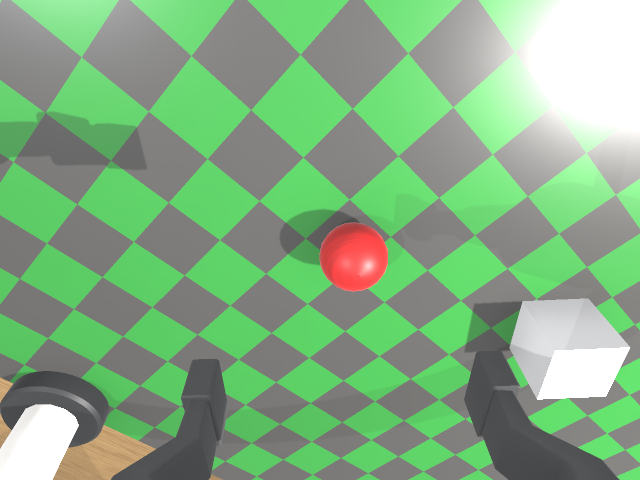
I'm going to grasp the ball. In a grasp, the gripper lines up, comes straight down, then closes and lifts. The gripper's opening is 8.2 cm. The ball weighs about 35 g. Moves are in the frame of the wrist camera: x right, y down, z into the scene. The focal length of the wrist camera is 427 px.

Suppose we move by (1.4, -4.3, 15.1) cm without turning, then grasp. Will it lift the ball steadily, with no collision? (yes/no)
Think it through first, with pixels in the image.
Open fingertips: (294, 247) and (413, 244)
Their height above the table: 2.6 cm
Way in: clear.
The fingers overlap it by 2.2 cm from their tips.
Width at the pads: 4.7 cm
Once gripped, the pads press on it about 10° from head-on.
Weight: about 35 g
Center of mass: (353, 256), 1.1 cm horizontally from the middle of where it's gripped
The pads can hold that.
Answer: yes
